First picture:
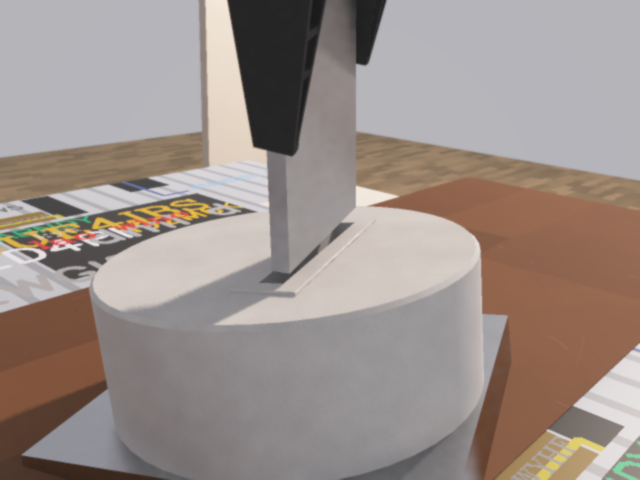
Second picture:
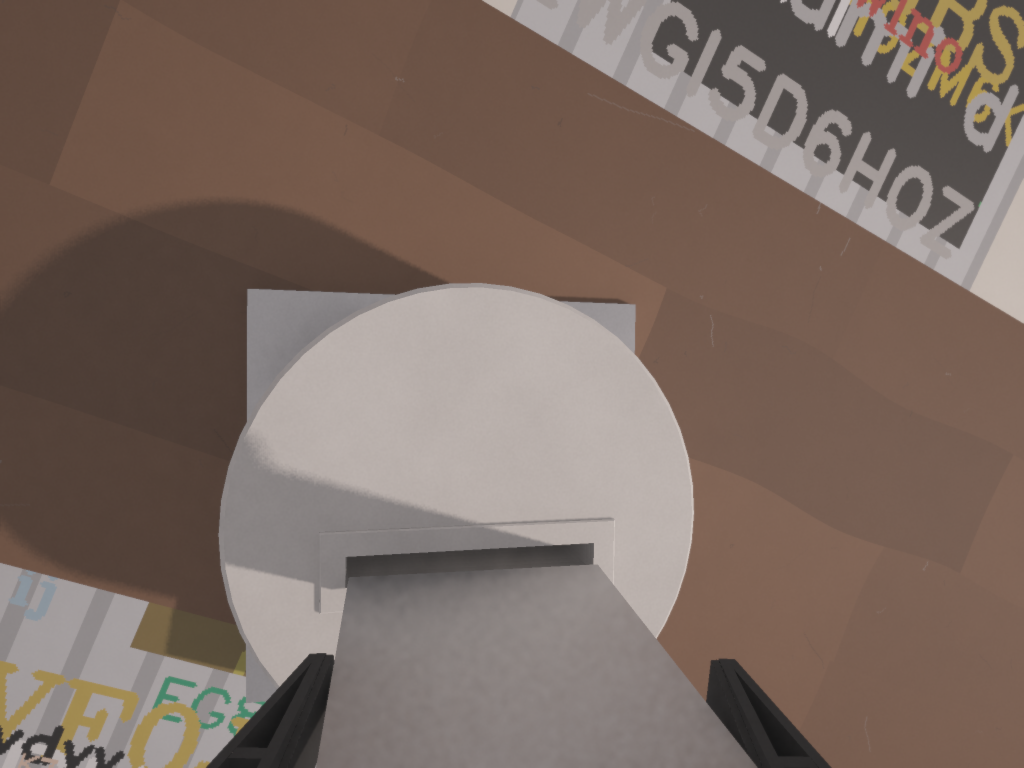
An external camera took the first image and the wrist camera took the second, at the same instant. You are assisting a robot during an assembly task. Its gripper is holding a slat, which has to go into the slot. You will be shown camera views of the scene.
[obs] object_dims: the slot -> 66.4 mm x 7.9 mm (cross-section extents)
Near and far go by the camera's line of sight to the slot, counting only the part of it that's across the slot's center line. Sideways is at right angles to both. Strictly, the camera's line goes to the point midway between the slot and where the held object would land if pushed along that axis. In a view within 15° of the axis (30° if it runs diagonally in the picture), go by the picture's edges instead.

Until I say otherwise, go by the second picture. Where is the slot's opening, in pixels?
(475, 564)
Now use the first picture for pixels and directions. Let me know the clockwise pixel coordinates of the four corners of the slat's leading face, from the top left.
(271, 271), (341, 206), (355, 208), (289, 274)
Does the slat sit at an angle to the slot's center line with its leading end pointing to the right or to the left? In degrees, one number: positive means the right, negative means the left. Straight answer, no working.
-4
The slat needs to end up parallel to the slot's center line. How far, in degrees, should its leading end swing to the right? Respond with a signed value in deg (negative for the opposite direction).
4
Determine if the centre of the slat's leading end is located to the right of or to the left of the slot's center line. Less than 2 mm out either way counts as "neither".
right
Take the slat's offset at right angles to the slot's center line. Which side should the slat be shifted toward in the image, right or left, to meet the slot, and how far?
Left, 2.5 mm
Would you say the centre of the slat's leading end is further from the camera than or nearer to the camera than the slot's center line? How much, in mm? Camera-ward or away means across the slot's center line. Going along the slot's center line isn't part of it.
nearer, 1.3 mm
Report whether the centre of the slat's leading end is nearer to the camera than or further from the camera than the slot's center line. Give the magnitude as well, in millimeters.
nearer, 1.3 mm
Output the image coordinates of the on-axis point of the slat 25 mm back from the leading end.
(317, 161)
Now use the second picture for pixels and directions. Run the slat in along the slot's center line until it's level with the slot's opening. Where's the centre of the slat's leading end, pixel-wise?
(474, 574)
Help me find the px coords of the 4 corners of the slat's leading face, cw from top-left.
(348, 576), (597, 564), (596, 583), (349, 598)
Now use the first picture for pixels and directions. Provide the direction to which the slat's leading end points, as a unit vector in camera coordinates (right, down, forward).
[0.02, 0.94, 0.35]
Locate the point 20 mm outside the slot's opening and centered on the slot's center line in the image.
(306, 189)
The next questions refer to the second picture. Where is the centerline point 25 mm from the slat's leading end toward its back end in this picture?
(492, 629)
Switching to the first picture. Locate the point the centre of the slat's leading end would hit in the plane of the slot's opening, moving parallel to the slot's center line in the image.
(320, 249)
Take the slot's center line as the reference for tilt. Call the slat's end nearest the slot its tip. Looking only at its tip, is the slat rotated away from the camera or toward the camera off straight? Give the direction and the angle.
Away from the camera, 5°
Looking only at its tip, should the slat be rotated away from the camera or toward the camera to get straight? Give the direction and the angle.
Toward the camera, 5°
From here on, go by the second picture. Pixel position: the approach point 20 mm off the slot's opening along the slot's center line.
(490, 590)
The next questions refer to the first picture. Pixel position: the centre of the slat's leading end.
(318, 236)
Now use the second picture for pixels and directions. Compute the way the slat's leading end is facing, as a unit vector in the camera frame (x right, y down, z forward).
[-0.18, -0.12, 0.98]
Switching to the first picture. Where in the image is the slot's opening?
(312, 249)
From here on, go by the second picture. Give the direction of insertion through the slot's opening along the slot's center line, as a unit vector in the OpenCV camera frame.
[-0.23, -0.03, 0.97]
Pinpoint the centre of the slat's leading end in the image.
(477, 580)
